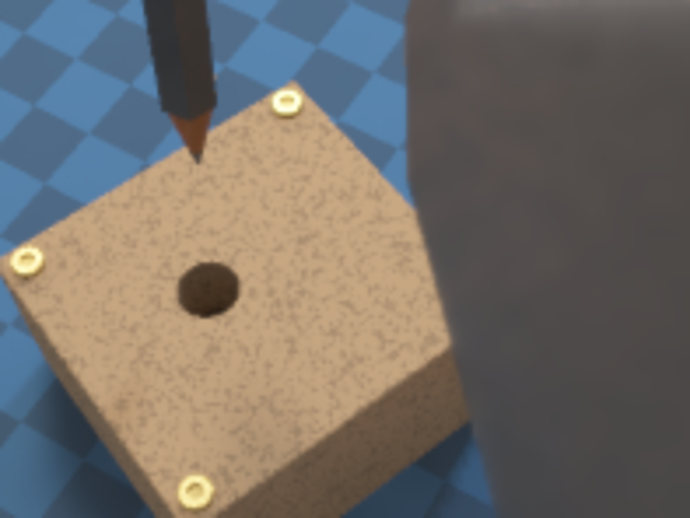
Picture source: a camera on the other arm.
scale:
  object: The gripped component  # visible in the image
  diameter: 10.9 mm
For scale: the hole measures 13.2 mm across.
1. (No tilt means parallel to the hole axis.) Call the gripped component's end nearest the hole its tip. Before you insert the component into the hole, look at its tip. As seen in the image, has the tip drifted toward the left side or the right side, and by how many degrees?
The left side, 3 degrees

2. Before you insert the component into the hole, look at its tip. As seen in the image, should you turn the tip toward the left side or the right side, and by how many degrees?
The right side, 3 degrees

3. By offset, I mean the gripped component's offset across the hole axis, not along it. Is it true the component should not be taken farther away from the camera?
Yes

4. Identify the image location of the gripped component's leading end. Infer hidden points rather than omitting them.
[197, 161]

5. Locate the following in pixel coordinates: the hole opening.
[208, 289]

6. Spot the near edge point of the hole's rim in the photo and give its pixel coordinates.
[215, 316]

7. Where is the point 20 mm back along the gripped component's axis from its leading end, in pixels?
[188, 96]

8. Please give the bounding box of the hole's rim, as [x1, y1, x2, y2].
[176, 261, 240, 318]

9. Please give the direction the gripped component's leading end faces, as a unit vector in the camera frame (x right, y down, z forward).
[-0.05, 0.53, 0.85]

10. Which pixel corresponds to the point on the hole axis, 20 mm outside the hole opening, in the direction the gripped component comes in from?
[195, 239]

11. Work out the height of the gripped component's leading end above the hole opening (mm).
38

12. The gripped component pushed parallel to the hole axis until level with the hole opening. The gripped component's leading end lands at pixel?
[222, 264]
